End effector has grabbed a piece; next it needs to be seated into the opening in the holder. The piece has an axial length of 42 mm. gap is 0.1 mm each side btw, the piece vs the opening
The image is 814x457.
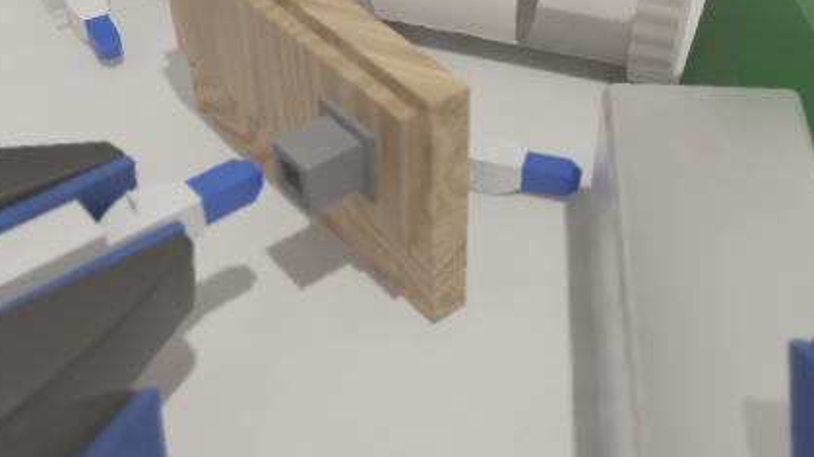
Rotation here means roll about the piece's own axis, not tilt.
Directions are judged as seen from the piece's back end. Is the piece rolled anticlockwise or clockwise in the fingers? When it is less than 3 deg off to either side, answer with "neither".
anticlockwise

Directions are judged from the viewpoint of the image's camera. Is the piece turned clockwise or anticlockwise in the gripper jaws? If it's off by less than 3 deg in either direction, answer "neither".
anticlockwise

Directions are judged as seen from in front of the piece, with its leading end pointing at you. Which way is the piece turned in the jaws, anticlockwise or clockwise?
clockwise
